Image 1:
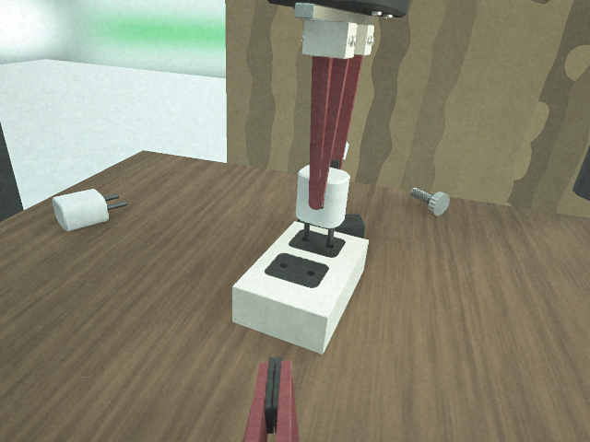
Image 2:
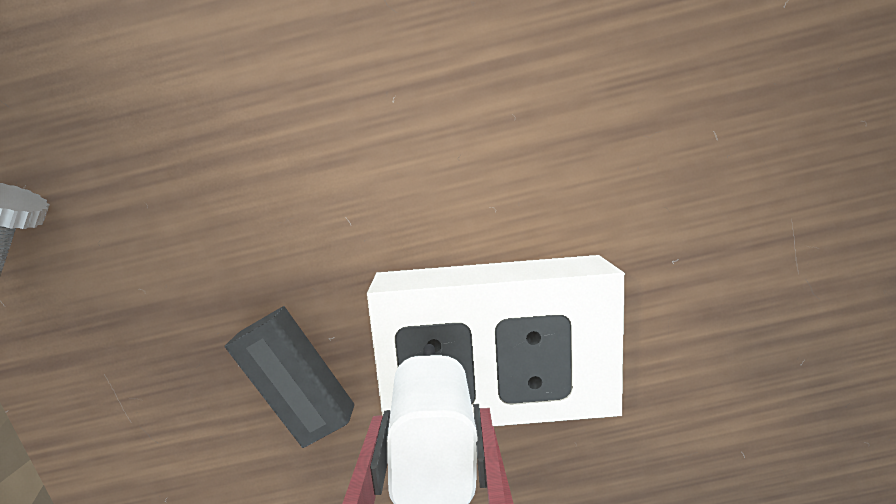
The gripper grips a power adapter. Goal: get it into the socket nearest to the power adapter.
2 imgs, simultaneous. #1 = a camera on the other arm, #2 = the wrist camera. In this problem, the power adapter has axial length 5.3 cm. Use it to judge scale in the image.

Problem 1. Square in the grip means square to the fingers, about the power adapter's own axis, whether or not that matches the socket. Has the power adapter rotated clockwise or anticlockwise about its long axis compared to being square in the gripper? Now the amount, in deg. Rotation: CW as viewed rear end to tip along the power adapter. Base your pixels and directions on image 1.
6 degrees clockwise
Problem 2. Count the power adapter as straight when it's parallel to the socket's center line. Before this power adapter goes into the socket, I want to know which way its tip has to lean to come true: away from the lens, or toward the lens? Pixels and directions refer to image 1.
Toward the lens
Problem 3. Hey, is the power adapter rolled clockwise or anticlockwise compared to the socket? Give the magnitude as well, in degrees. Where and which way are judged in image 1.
5 degrees clockwise
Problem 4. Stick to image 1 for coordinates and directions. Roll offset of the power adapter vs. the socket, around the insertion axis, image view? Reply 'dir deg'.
cw 5
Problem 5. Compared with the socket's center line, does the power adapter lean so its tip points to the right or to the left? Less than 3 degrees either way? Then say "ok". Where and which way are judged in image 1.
ok
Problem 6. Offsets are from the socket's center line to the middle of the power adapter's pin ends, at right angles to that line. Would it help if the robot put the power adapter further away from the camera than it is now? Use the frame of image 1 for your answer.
No
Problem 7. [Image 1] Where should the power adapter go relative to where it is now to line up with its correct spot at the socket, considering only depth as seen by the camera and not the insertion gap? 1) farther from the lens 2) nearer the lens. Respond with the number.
2
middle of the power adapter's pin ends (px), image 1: [317, 240]
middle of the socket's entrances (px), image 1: [317, 242]
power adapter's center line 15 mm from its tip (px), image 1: [319, 222]
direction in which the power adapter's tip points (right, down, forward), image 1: [-0.05, 0.87, 0.49]
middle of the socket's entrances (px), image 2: [436, 368]
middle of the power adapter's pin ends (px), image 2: [429, 371]
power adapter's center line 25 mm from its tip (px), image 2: [430, 408]
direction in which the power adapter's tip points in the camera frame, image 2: [-0.06, -0.23, 0.97]
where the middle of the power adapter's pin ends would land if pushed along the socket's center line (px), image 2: [429, 370]
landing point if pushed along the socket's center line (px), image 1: [317, 240]
